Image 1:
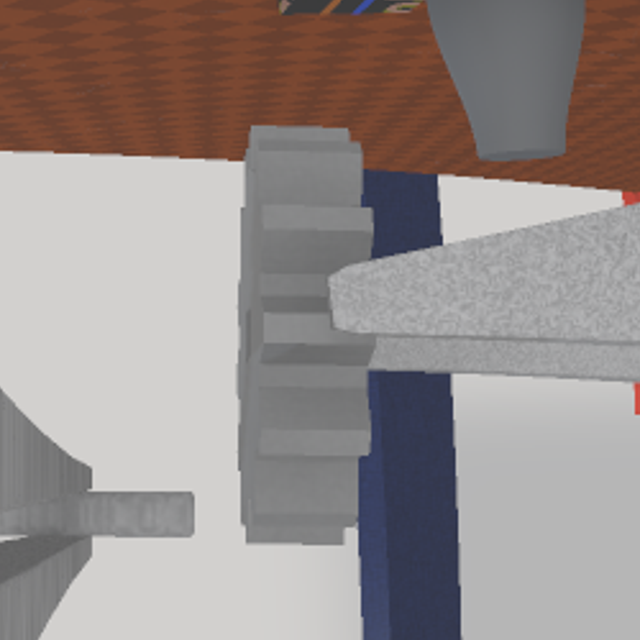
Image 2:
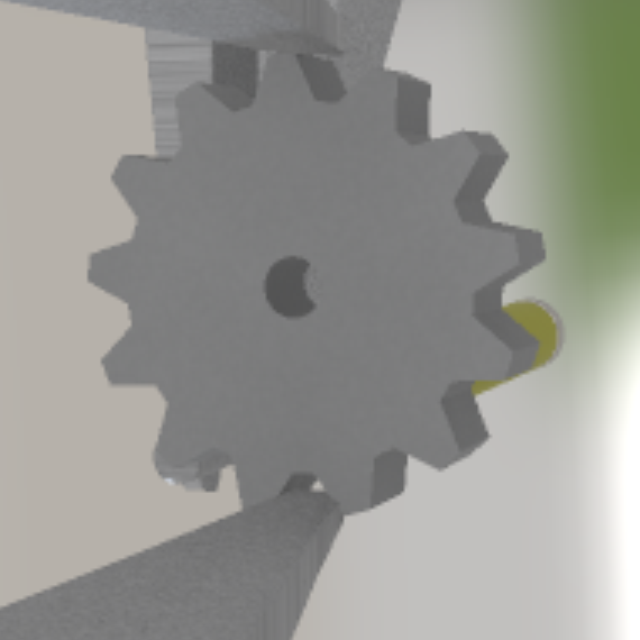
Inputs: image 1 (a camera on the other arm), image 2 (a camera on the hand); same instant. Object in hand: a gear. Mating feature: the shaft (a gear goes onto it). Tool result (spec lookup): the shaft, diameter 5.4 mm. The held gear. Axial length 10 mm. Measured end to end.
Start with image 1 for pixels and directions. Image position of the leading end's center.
[248, 334]
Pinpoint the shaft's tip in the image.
[193, 514]
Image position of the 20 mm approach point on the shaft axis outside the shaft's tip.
[362, 513]
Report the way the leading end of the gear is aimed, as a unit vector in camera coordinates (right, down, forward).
[-1.00, -0.01, 0.03]
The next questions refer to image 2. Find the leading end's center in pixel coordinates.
[331, 282]
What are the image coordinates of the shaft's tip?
[174, 459]
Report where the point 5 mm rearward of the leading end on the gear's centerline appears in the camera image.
[312, 284]
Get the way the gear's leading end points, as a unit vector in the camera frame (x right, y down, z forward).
[0.35, -0.01, 0.94]
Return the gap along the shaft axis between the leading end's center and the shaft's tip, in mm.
5 mm
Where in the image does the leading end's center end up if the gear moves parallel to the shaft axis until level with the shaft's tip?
[349, 279]
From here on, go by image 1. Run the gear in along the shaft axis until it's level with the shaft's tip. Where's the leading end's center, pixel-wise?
[198, 334]
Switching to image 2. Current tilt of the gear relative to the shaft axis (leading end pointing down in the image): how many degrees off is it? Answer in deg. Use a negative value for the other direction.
0.5
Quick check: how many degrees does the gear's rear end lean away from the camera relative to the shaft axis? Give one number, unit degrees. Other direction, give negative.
0.6
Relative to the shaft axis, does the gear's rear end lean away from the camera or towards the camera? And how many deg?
Away, 0.6 degrees
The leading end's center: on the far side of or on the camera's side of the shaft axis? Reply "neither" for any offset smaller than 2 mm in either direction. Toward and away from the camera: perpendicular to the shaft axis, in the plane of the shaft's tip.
Camera's side
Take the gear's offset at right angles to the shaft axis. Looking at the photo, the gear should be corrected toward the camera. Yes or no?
No
